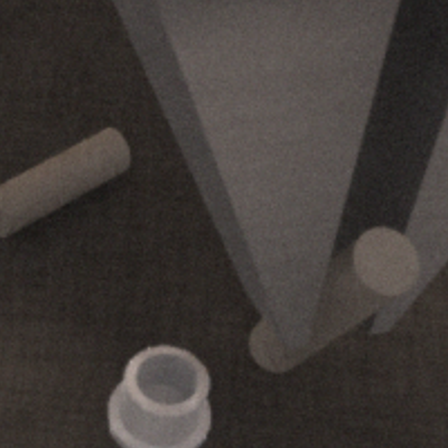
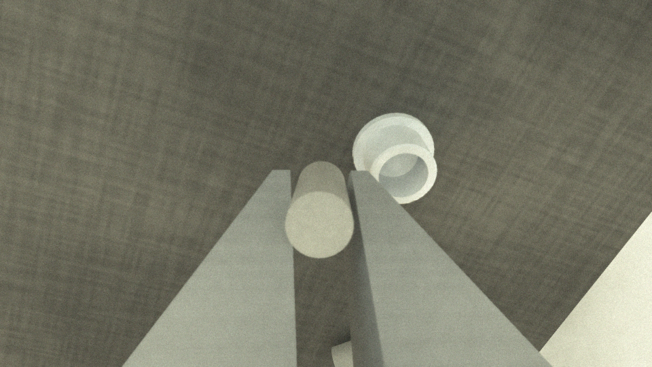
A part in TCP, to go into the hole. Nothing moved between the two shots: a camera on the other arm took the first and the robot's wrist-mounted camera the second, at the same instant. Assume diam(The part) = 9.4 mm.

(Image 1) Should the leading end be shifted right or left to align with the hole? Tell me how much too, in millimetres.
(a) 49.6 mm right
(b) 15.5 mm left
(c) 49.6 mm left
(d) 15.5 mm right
b
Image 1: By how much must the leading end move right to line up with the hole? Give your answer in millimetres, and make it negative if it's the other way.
-15.5
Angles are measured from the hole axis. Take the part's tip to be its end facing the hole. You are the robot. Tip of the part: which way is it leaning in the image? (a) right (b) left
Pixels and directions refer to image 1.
b
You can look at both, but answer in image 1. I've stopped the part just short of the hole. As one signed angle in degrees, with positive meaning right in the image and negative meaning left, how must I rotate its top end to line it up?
-15.3°
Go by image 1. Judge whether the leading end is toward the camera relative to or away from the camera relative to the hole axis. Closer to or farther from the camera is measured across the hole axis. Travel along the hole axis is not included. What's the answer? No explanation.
Away
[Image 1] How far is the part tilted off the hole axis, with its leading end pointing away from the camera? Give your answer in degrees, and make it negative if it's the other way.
14.0
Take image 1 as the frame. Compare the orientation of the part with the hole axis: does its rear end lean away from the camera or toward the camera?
Toward
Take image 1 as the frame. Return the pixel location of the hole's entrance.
(167, 379)
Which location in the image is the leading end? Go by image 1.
(275, 345)
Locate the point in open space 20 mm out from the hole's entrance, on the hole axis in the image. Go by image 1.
(185, 299)
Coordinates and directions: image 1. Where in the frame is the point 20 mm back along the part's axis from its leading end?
(337, 298)
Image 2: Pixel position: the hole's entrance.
(403, 175)
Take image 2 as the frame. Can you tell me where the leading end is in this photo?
(321, 184)
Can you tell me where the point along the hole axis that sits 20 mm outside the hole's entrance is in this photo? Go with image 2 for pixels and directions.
(427, 230)
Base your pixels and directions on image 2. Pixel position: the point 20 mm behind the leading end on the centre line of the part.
(320, 206)
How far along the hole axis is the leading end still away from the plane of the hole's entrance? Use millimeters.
5.2 mm
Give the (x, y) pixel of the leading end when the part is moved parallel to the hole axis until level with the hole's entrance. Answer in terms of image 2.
(319, 172)
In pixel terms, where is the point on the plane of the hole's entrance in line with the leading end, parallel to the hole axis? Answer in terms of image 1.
(268, 364)
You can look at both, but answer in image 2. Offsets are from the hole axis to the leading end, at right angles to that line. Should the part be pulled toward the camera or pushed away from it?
pushed
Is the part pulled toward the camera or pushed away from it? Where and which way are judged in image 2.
pulled
